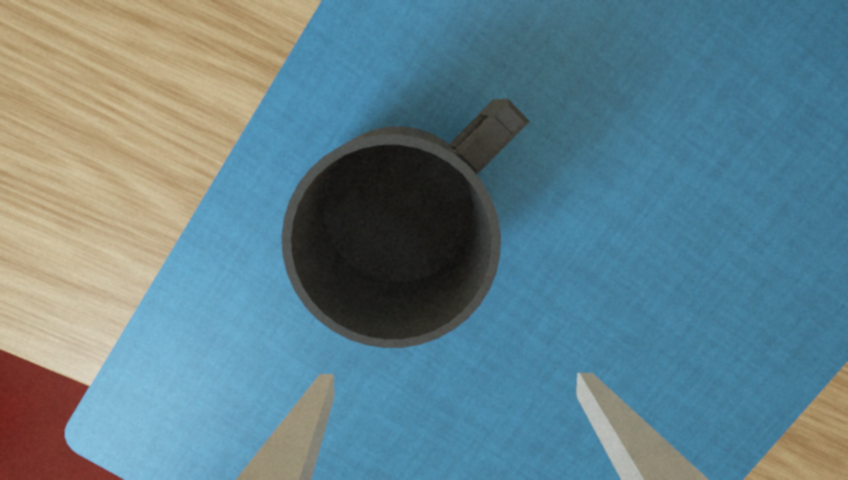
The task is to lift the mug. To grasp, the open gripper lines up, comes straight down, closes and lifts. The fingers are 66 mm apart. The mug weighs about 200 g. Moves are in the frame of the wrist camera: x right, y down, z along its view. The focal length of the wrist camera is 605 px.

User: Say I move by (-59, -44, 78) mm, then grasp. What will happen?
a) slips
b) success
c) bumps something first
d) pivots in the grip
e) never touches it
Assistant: b

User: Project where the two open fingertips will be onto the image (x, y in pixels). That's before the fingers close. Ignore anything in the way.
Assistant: (215, 228) and (381, 228)

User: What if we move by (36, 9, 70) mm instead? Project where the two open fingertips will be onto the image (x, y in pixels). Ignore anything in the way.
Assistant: (453, 364) and (624, 363)

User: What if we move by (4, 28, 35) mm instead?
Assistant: (361, 445) and (561, 444)

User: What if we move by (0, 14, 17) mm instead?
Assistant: (342, 418) and (562, 417)

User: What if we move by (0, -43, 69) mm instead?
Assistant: (360, 228) and (531, 228)
